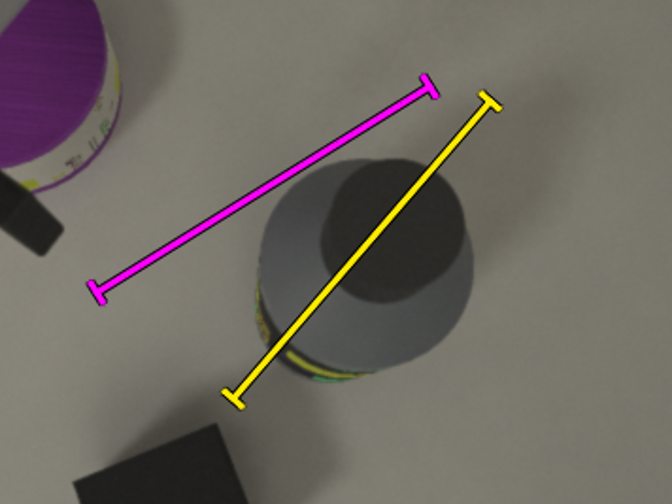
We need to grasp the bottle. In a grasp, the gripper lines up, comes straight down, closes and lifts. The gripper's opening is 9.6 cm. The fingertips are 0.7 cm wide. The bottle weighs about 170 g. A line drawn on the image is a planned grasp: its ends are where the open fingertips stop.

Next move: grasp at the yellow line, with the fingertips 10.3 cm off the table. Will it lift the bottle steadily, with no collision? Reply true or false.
true
